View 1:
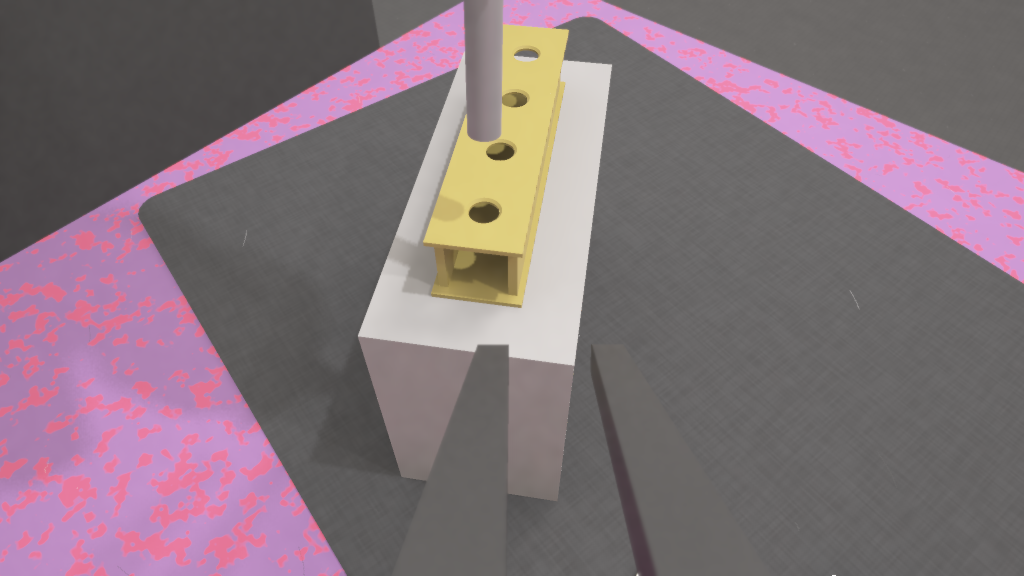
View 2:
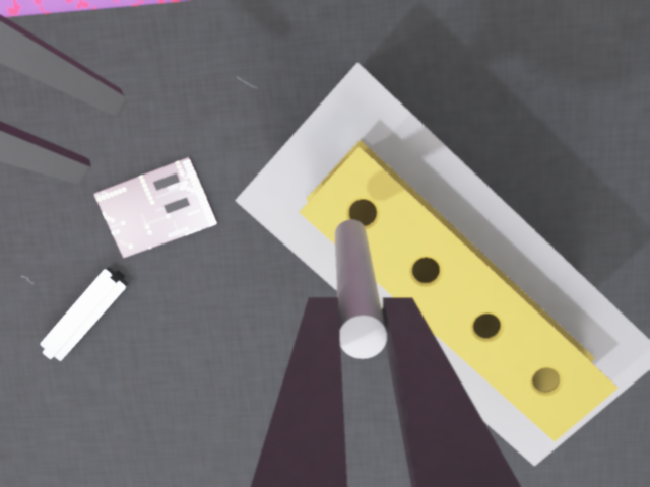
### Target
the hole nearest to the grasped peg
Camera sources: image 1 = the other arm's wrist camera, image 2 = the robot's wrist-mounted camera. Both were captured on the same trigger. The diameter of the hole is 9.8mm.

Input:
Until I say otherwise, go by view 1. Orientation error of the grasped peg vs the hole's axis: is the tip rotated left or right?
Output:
left
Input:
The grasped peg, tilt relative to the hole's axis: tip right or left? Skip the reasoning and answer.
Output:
left
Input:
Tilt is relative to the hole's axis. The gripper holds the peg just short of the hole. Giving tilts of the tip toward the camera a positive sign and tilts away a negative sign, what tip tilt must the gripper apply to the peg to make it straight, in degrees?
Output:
-5°
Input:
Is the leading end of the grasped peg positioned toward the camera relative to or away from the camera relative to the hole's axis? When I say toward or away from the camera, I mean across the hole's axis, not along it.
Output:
toward
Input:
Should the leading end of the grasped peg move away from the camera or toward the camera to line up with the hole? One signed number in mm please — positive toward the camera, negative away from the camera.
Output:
-3.0
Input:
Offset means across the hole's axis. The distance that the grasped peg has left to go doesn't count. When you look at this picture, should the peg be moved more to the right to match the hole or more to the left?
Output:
left
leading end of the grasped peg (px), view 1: (484, 132)
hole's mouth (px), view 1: (483, 210)
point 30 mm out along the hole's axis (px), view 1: (480, 133)
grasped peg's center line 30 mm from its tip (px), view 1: (483, 25)
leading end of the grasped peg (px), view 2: (350, 234)
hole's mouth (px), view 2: (362, 213)
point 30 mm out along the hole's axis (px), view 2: (361, 234)
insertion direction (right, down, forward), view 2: [0.07, -0.25, 0.97]
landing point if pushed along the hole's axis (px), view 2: (353, 212)
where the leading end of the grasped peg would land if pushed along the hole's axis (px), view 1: (488, 216)
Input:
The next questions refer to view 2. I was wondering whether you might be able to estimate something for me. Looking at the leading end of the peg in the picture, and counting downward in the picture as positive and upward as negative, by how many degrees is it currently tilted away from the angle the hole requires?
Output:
-4°
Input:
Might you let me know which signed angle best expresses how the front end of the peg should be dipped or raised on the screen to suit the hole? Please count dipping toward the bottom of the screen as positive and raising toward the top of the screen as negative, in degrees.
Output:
+4°
